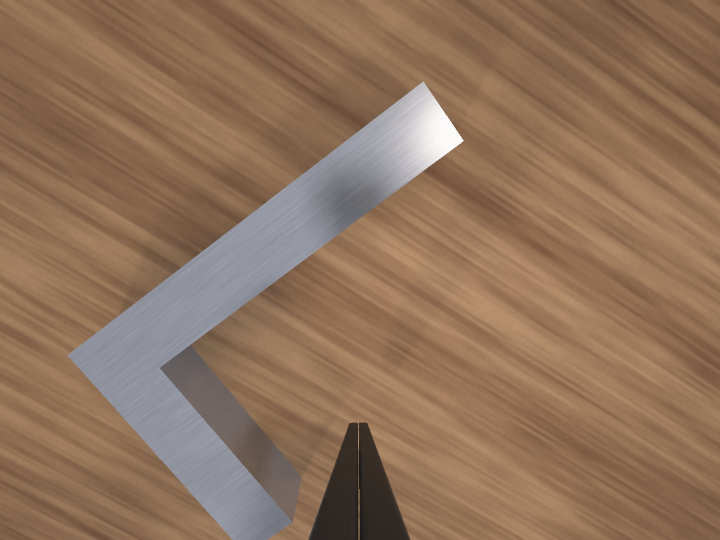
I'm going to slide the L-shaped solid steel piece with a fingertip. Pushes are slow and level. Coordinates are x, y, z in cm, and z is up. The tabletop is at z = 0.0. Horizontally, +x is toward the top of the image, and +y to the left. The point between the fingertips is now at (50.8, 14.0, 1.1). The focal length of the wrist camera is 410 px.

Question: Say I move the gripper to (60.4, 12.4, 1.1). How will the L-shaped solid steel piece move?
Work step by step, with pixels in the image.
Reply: The push goes from (358, 432) to (416, 95).
In the image, it goes mostly up.
The center of mass is at (248, 316).
The push's line passes right of the center of mass.
Pushing up, right of the center of mass, turns it counterclockwise.
Answer: It slides, and turns counterclockwise by about 15° (seen from above).

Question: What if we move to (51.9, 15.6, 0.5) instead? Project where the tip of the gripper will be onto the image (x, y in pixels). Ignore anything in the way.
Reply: (305, 391)

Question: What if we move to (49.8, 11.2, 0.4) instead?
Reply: (444, 450)
